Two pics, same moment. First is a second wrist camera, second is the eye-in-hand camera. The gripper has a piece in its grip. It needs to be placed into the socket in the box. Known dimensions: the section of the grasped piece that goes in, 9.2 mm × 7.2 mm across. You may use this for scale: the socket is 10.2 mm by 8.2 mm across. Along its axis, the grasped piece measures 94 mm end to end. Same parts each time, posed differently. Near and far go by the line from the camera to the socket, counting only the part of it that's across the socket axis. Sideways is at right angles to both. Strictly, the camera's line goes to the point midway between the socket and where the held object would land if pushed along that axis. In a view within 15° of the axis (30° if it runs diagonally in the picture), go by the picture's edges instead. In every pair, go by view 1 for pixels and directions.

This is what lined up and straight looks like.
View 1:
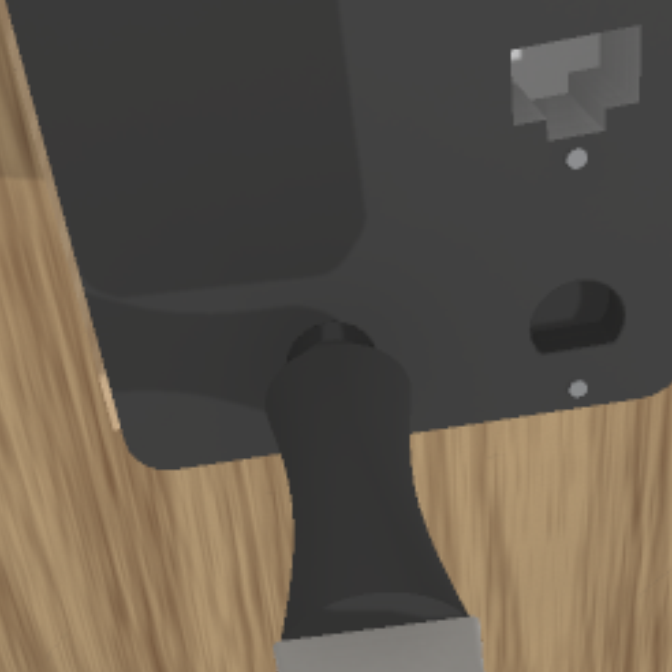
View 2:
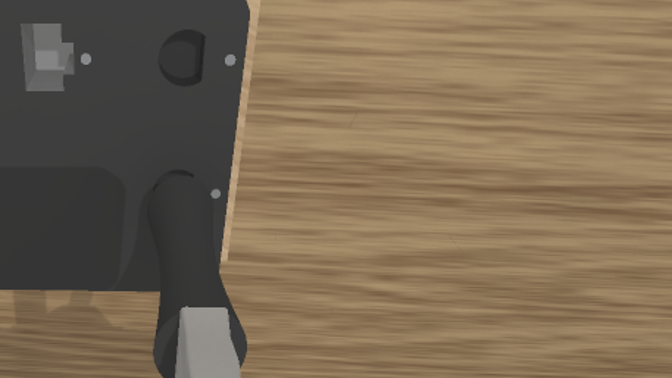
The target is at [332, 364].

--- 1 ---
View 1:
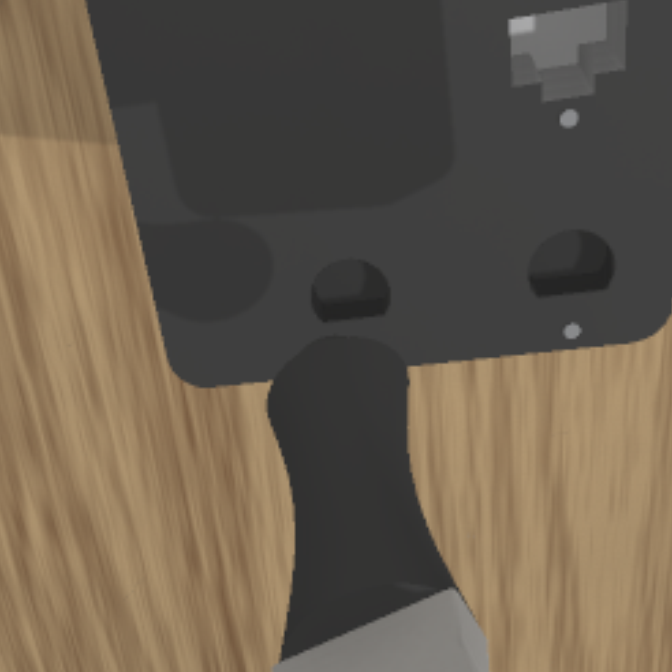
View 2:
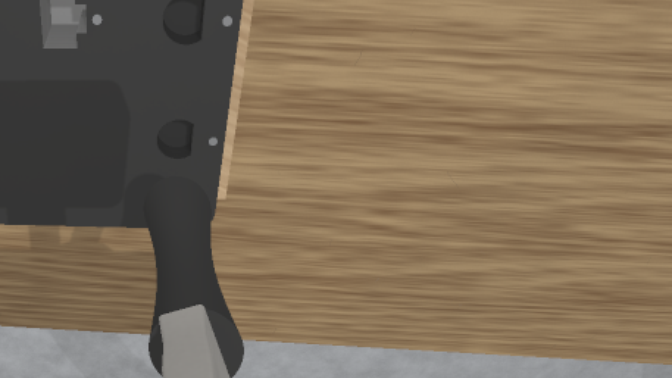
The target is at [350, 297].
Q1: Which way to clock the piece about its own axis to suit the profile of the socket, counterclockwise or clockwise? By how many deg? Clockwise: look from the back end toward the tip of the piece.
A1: 21° clockwise
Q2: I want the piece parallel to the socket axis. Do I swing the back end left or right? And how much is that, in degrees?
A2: 7° left
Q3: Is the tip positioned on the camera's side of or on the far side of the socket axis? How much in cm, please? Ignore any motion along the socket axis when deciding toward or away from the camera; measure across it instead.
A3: 0.12 cm to the camera's side
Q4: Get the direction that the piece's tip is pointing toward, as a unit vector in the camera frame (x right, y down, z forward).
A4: [0.03, -0.57, 0.82]

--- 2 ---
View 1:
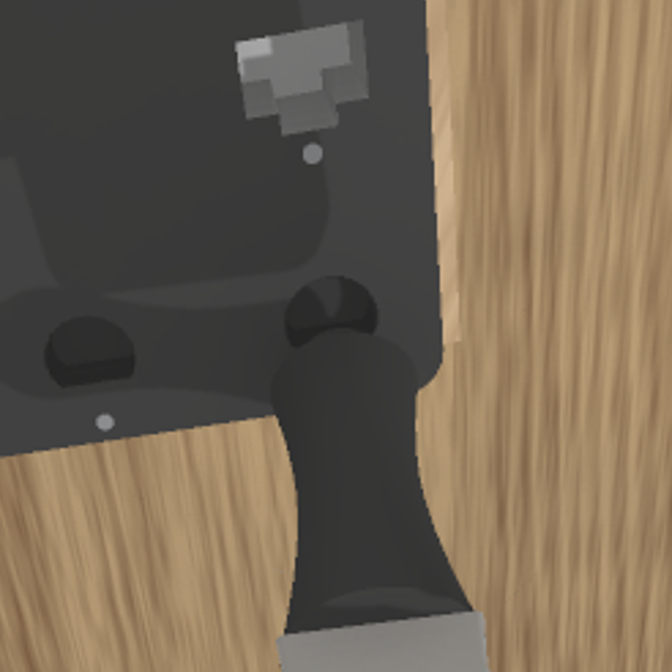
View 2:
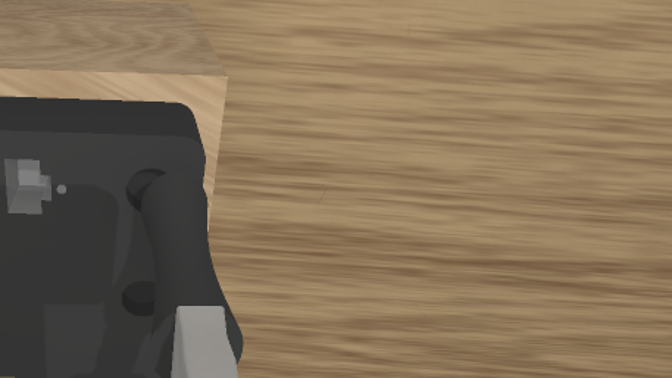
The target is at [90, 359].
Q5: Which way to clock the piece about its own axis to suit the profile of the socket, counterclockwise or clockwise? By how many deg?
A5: 1° clockwise
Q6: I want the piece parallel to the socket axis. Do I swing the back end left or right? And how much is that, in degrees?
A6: 3° right
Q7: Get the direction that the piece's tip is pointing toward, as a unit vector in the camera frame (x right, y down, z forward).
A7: [0.03, -0.58, 0.81]

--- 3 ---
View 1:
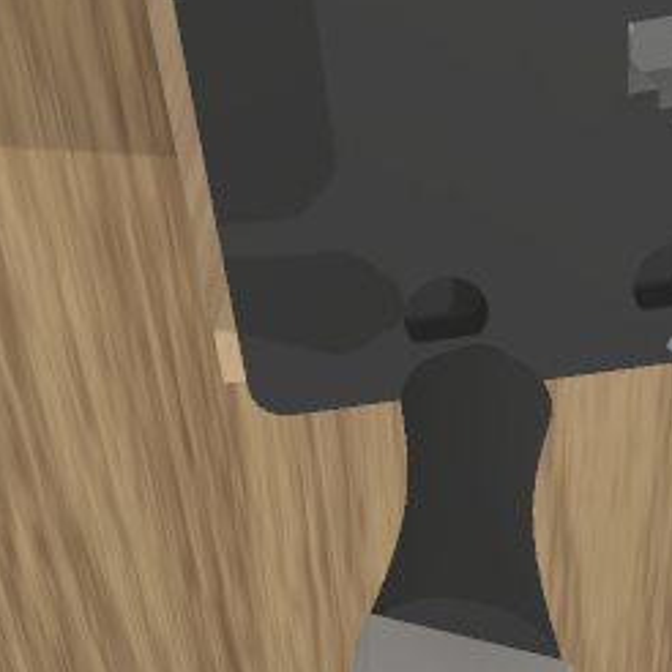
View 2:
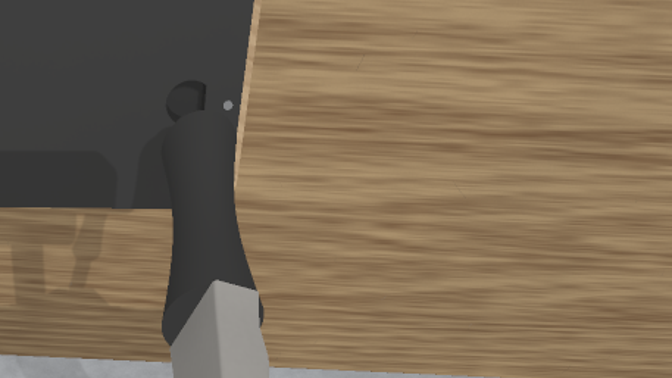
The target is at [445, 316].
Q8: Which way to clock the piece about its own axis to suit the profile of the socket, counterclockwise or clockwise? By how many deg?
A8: 18° counterclockwise
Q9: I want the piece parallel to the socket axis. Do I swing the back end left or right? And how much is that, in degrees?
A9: 9° right
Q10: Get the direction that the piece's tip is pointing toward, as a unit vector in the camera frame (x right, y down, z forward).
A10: [0.23, -0.56, 0.80]
